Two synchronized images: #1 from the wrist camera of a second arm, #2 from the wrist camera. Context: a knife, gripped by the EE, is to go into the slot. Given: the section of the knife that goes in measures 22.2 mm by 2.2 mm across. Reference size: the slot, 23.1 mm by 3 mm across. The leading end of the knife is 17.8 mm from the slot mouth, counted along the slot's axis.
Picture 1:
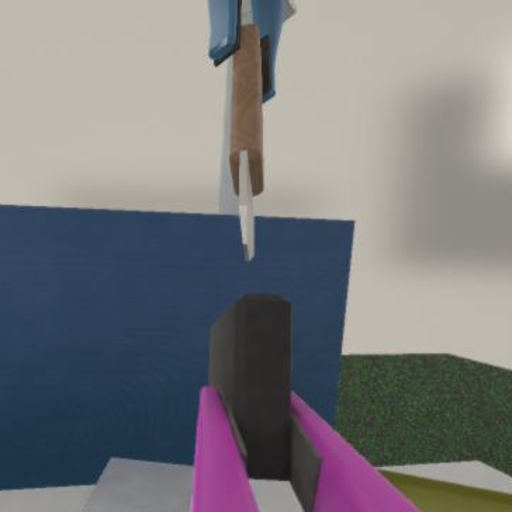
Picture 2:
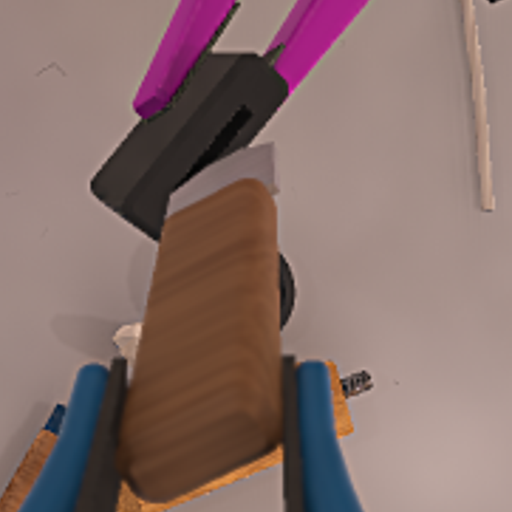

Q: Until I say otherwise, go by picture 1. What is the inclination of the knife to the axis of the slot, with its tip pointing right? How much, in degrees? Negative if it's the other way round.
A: 0
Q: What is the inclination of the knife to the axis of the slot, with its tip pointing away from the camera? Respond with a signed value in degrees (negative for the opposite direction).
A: -21
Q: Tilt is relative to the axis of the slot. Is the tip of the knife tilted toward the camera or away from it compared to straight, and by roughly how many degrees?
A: Toward the camera, 21°
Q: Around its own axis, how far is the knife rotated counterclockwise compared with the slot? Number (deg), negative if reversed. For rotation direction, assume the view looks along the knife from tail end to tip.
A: -19
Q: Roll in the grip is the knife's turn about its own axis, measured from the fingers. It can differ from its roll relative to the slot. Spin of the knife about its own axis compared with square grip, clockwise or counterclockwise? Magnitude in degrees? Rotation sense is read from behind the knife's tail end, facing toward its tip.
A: Counterclockwise, 28 degrees
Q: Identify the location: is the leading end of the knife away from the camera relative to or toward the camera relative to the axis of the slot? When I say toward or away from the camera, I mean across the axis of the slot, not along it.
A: Away
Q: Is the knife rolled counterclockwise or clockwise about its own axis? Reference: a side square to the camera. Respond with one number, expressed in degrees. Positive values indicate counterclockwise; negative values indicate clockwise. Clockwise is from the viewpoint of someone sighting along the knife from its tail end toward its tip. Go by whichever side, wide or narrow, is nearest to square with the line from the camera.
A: -6
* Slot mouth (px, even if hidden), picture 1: (241, 310)
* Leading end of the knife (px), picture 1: (246, 252)
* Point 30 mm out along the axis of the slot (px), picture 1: (243, 210)
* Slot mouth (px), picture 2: (214, 150)
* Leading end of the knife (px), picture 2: (225, 160)
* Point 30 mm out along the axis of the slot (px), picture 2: (255, 163)
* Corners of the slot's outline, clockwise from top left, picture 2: (243, 103), (253, 113), (185, 198), (174, 189)
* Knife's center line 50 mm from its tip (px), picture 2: (216, 258)
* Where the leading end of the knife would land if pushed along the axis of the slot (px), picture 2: (202, 152)
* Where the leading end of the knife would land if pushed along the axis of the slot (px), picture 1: (245, 312)
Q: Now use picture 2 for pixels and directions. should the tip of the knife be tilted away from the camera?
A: no
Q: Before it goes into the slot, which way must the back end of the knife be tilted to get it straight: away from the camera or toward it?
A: The back end must be tilted 12° away from the camera.
